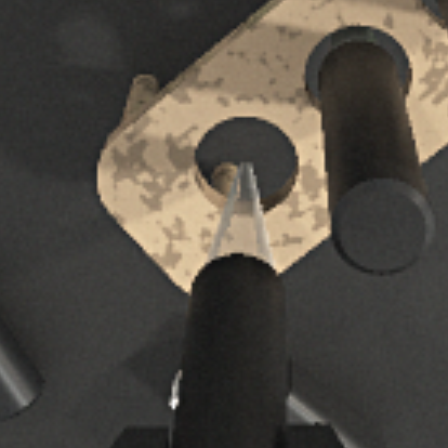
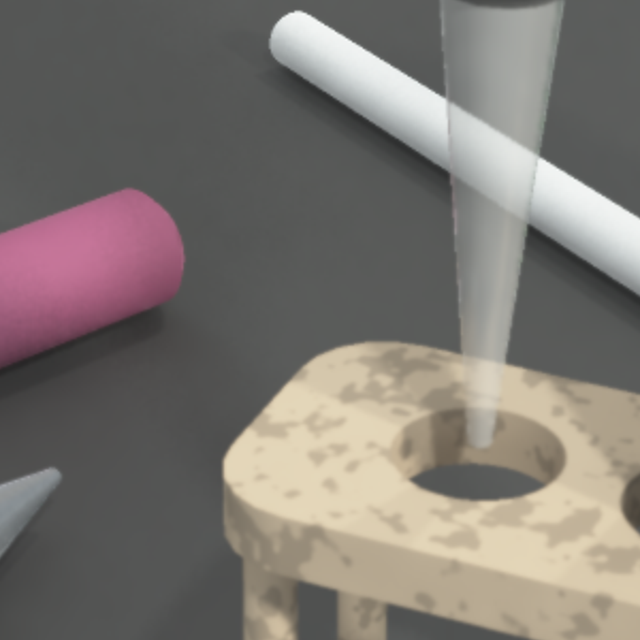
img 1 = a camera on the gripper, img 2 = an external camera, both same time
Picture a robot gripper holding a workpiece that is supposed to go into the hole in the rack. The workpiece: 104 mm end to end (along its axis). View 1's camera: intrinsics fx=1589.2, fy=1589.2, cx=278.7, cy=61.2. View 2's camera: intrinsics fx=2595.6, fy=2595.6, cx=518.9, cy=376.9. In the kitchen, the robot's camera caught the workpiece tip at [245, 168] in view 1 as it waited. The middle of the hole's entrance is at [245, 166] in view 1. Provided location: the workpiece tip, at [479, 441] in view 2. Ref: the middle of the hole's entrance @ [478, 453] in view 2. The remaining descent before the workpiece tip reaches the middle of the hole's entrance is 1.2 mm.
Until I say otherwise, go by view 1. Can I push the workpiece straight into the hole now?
Yes. It's lined up and straight, so slide it straight in.
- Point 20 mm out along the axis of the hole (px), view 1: [243, 216]
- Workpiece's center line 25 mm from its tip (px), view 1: [241, 232]
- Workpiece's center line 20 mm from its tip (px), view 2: [489, 248]
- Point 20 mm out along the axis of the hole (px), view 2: [487, 261]
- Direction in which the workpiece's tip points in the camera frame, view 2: [-0.05, 0.86, 0.50]
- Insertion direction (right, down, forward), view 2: [-0.05, 0.86, 0.50]
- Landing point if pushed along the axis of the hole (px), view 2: [479, 452]
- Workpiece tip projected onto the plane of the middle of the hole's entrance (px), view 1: [245, 165]
